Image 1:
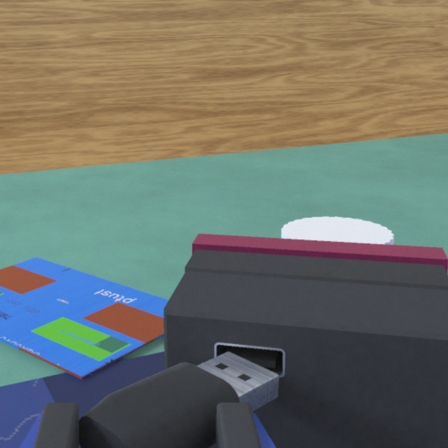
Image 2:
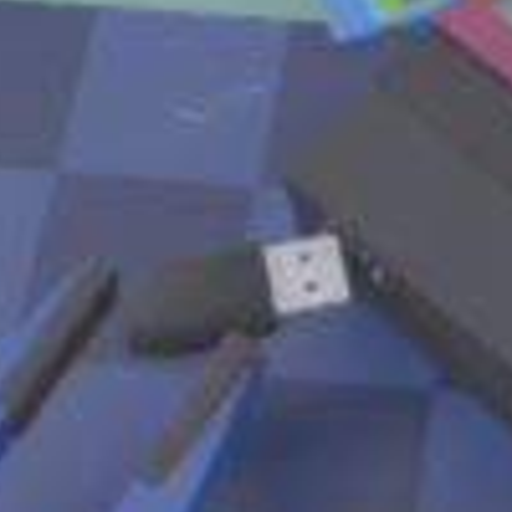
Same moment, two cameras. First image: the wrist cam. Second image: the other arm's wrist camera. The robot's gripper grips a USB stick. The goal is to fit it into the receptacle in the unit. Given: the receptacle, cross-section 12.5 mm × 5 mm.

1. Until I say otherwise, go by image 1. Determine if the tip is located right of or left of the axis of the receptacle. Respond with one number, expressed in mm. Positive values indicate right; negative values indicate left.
1.2
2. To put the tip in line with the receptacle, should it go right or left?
left
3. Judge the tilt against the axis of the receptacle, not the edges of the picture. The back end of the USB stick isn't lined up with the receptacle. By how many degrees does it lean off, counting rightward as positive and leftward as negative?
-32°
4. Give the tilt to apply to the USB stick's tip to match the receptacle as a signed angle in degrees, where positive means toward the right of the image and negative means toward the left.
-32°
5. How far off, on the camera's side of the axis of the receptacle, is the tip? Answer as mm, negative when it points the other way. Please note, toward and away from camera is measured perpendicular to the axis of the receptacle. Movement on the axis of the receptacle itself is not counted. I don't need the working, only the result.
-0.7
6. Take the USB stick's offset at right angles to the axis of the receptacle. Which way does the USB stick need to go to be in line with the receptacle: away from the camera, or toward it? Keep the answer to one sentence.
It needs to go toward the camera.
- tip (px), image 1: (252, 373)
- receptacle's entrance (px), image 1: (249, 359)
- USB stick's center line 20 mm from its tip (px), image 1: (175, 412)
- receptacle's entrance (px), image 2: (353, 251)
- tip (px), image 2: (344, 271)
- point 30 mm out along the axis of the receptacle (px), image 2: (215, 376)
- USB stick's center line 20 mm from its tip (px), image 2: (221, 298)
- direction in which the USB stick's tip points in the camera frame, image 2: [0.96, -0.21, 0.15]
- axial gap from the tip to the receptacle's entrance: 3.3 mm
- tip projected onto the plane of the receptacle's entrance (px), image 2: (358, 257)
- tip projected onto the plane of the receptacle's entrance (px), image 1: (254, 364)
